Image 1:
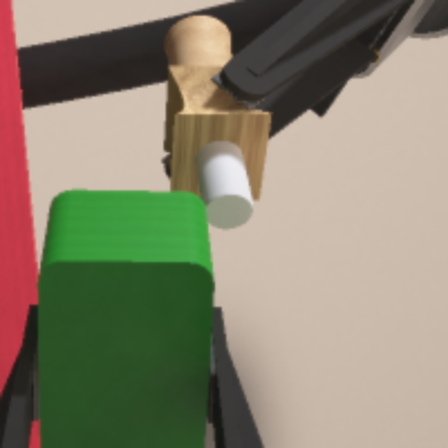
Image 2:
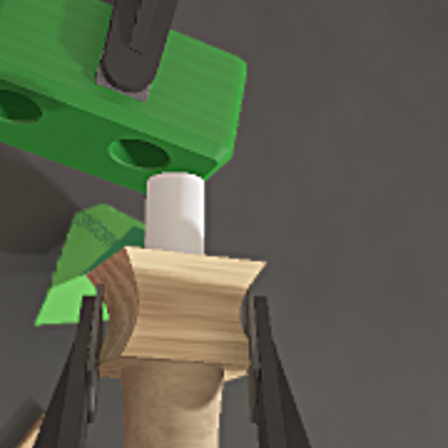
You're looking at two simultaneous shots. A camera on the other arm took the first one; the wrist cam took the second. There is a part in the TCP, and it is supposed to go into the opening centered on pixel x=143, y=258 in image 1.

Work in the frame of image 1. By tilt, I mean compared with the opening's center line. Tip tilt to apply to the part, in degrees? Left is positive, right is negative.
+2°
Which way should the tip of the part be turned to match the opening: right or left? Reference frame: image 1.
Left
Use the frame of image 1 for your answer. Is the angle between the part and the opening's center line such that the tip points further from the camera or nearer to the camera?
further
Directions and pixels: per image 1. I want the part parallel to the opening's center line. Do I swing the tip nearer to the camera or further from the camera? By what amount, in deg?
nearer, 13°
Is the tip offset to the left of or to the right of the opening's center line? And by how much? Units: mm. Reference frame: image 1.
right, 17.5 mm
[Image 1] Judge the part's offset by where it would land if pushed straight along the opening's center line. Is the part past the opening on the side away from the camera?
No
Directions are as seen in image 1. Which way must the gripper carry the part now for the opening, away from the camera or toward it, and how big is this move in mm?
Away from the camera, 1.0 mm.
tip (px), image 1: (228, 212)
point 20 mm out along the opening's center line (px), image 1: (142, 199)
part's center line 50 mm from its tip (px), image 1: (201, 61)
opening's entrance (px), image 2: (139, 155)
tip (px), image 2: (175, 181)
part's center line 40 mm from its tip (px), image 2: (171, 425)
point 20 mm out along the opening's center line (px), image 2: (116, 250)
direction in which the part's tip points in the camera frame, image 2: [-0.01, -0.86, 0.52]
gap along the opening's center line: 11.5 mm
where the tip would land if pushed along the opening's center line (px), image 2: (187, 125)
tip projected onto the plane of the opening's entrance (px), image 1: (234, 247)
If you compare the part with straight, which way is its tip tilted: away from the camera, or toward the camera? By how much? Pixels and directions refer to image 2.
Toward the camera, 7 degrees
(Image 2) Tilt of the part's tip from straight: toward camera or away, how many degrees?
Toward, 7°
